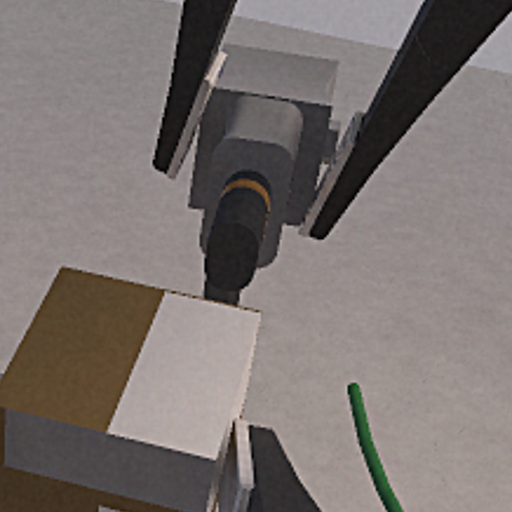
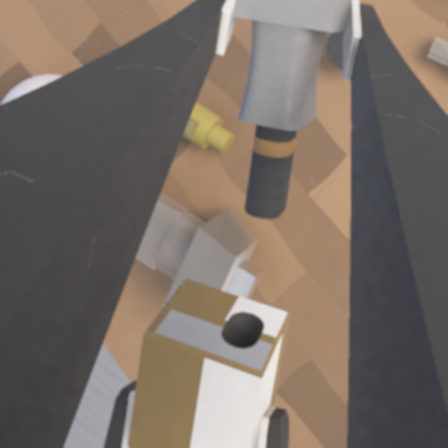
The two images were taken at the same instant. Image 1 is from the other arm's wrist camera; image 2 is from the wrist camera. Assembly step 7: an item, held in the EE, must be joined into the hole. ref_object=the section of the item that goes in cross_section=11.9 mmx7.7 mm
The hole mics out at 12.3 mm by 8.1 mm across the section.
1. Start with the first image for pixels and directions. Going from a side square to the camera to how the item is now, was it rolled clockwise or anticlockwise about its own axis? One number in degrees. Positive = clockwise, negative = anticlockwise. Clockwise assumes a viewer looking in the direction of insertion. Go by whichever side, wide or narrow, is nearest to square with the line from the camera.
+5

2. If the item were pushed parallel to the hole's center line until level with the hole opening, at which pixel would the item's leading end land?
(190, 369)

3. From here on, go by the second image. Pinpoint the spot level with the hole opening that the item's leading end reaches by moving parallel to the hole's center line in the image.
(245, 324)

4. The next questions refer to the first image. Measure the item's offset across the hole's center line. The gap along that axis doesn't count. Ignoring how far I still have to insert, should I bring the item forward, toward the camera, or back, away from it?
I should bring it forward.

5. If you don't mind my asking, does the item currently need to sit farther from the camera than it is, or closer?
closer

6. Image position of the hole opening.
(192, 359)

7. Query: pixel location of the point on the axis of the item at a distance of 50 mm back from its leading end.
(263, 139)

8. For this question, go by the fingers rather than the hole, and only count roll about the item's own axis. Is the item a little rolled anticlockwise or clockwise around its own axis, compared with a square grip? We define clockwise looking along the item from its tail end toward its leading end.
clockwise

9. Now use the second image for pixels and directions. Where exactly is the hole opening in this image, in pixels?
(243, 329)

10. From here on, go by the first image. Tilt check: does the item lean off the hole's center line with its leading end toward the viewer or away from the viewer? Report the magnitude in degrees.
toward, 9°

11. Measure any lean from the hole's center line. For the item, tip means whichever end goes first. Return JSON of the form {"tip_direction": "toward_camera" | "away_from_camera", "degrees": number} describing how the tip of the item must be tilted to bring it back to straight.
{"tip_direction": "away_from_camera", "degrees": 9}

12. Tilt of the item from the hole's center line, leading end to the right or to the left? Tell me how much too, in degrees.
right, 2°

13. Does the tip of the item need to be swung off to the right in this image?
No.

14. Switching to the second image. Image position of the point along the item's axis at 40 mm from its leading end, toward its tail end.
(291, 23)

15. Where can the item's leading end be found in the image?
(265, 210)

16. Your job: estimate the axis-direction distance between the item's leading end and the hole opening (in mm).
27 mm

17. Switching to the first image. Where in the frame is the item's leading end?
(231, 257)

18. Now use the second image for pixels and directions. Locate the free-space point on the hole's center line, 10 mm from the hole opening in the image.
(250, 287)

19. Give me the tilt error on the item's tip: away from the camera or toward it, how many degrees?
Toward the camera, 9°
